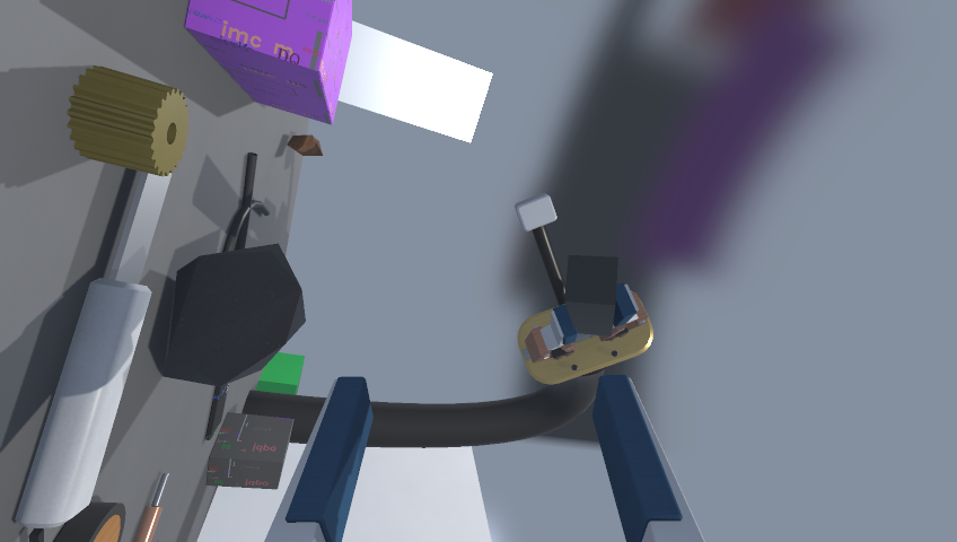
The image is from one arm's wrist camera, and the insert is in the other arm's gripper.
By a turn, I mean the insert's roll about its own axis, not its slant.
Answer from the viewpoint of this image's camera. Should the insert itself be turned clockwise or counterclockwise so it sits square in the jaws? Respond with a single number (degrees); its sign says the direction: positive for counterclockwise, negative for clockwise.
26
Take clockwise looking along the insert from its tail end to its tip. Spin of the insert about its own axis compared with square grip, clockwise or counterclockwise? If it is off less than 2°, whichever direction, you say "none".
counterclockwise
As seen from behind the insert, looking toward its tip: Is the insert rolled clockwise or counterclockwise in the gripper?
counterclockwise
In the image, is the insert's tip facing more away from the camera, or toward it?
toward
